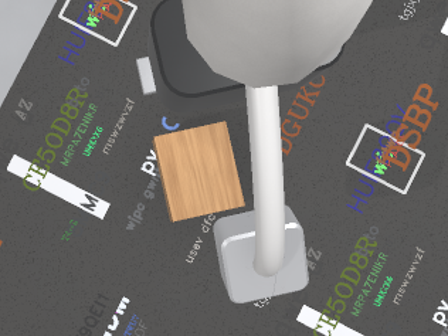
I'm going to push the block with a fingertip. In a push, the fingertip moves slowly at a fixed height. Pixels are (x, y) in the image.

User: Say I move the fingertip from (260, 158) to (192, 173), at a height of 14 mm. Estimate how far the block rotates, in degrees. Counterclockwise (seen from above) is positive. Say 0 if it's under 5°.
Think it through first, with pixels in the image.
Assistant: In the image, it goes mostly left.
The center of mass is at (197, 172).
The push's line passes through the center of mass.
Pushing left, through the center of mass, slides it with almost no turn.
Answer: 0
